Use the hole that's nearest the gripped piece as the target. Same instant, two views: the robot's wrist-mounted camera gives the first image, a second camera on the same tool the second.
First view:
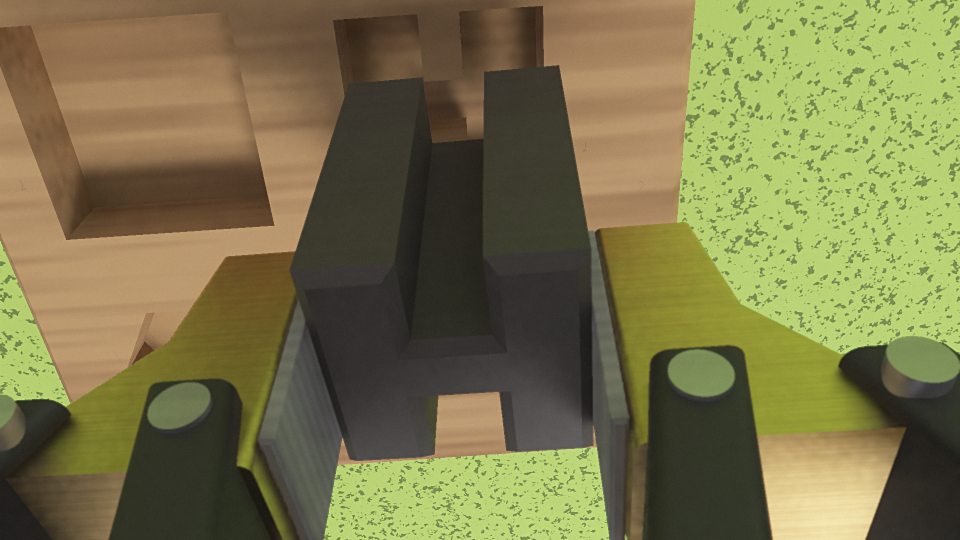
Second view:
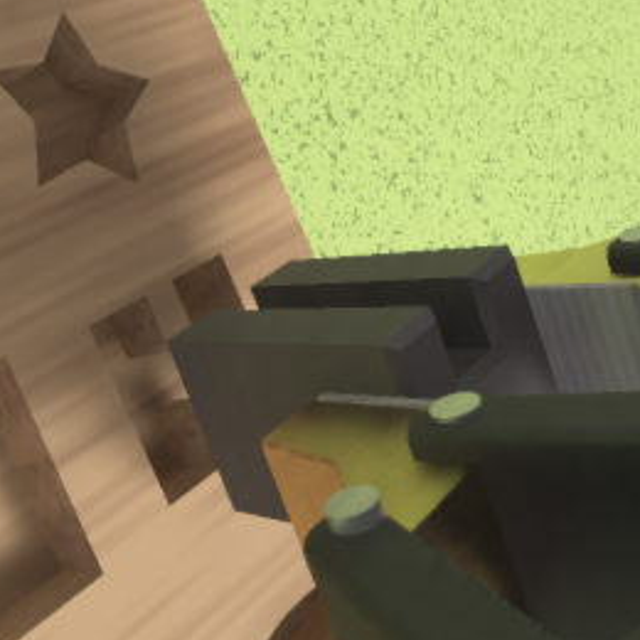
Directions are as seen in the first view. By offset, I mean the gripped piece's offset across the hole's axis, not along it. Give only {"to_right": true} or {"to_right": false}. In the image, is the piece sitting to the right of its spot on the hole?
{"to_right": true}
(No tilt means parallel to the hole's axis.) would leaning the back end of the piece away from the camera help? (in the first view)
no
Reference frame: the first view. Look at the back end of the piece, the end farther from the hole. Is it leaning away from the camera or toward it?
Away
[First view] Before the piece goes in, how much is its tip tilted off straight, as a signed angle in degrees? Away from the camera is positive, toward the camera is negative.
-7.2°
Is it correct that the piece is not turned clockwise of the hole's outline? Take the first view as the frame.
Yes
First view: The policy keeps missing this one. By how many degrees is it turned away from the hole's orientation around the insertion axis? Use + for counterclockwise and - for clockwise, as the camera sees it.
2.4°
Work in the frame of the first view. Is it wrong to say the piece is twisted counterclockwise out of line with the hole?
No
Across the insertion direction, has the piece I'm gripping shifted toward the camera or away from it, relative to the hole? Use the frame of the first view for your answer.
It has shifted away from the camera.
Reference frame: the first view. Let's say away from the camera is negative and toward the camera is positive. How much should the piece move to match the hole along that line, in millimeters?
+3.1 mm
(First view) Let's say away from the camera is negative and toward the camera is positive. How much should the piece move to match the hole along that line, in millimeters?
+3.1 mm
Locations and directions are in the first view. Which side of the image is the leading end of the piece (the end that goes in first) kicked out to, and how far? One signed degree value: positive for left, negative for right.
-2.6°
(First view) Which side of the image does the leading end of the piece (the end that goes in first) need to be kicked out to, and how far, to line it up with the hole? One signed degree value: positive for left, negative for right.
2.6°
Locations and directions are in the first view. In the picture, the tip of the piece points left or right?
right
